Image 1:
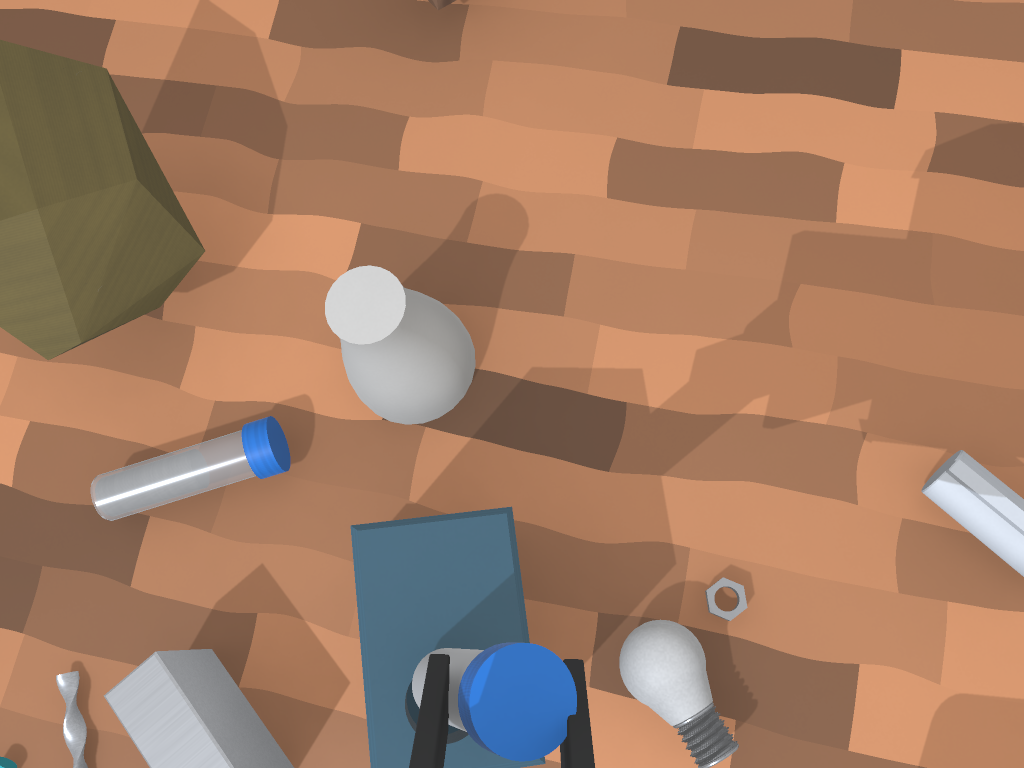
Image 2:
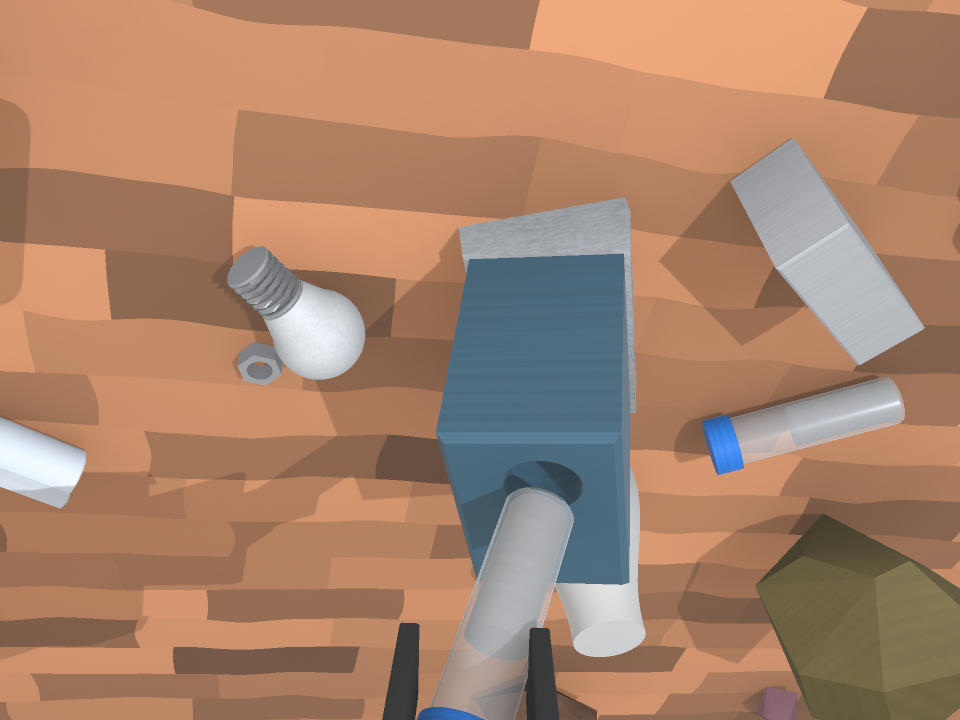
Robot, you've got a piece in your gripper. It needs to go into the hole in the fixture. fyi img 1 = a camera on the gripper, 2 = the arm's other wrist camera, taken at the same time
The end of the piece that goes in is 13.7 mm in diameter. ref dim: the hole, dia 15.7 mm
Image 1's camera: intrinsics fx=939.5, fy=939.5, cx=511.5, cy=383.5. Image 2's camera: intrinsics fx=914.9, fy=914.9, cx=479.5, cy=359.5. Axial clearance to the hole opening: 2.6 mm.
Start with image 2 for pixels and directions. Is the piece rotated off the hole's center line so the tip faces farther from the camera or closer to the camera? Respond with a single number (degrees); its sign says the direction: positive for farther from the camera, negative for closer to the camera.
1
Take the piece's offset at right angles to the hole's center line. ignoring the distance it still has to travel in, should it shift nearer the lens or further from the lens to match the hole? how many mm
nearer the lens, 3.6 mm
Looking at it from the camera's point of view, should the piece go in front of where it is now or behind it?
front
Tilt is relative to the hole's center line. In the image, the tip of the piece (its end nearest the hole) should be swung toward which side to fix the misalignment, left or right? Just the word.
left
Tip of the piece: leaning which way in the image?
Right
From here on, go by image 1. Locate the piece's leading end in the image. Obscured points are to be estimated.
(445, 683)
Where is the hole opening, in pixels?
(444, 702)
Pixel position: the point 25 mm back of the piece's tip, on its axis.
(476, 690)
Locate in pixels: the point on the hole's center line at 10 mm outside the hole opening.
(445, 704)
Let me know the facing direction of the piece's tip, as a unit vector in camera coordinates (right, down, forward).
[-0.28, 0.25, 0.93]
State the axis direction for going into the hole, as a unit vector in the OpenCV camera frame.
[-0.09, 0.28, 0.96]
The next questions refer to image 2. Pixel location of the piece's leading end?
(540, 507)
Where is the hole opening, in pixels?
(542, 485)
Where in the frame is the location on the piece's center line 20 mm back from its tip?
(511, 595)
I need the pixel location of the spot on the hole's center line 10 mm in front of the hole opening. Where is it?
(538, 529)
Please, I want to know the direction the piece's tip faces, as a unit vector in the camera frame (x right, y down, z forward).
[0.30, -0.68, 0.67]
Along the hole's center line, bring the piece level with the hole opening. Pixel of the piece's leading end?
(541, 496)
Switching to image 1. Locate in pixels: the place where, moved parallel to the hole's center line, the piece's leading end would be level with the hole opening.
(444, 683)
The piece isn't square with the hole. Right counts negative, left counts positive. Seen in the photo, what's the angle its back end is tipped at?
-11°
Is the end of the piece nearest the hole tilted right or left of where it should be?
left
